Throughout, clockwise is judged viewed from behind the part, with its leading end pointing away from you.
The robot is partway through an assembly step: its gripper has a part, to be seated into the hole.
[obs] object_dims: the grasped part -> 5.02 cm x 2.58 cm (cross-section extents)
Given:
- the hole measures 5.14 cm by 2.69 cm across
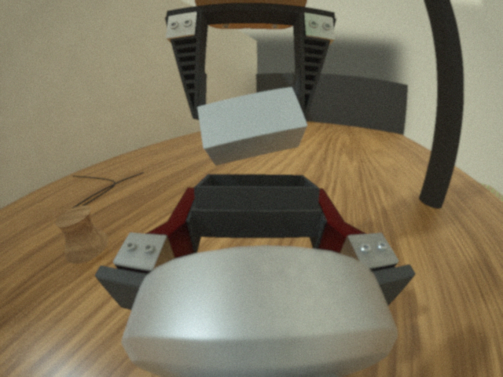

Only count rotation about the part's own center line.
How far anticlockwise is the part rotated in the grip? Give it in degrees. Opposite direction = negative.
-3.2
